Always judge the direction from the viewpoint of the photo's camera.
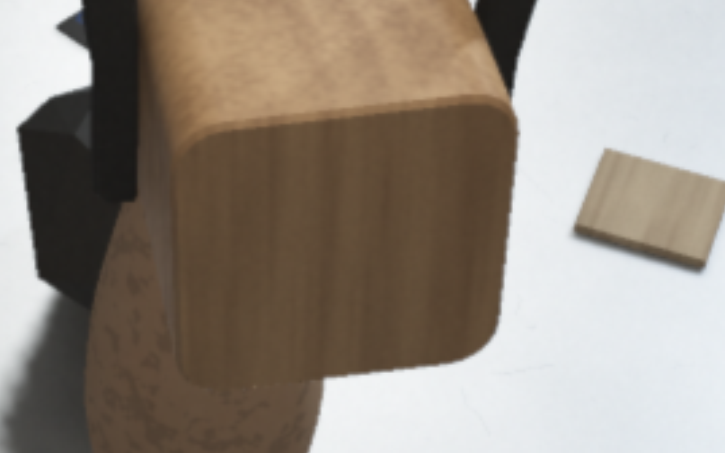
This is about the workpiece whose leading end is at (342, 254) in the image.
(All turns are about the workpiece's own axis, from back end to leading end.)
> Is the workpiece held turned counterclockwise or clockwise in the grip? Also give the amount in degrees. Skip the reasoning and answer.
counterclockwise, 3 degrees

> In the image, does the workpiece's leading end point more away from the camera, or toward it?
toward
